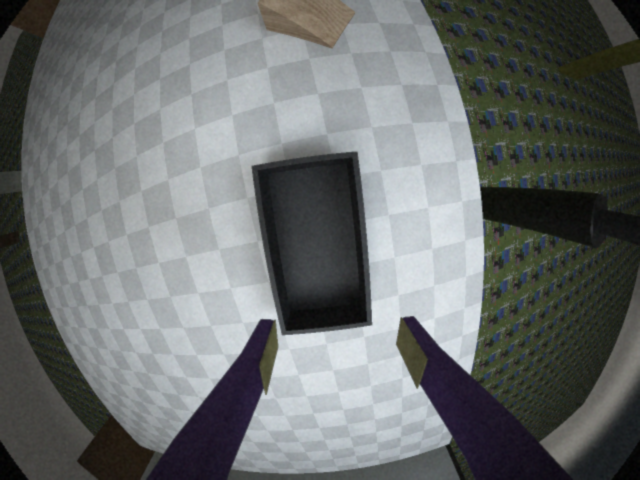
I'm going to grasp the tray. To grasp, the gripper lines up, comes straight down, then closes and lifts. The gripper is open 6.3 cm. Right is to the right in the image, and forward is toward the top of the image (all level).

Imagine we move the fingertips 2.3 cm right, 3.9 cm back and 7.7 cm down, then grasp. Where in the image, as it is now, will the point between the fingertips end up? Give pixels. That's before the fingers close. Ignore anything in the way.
(356, 320)

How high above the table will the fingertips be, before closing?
1.8 cm

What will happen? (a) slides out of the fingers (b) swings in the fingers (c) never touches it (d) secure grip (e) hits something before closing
e

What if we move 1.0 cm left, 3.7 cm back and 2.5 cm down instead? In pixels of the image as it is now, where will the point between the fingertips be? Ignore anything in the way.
(319, 358)

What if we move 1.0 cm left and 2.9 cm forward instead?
(319, 282)

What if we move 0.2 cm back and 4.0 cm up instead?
(346, 396)

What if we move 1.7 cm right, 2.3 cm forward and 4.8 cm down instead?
(359, 264)
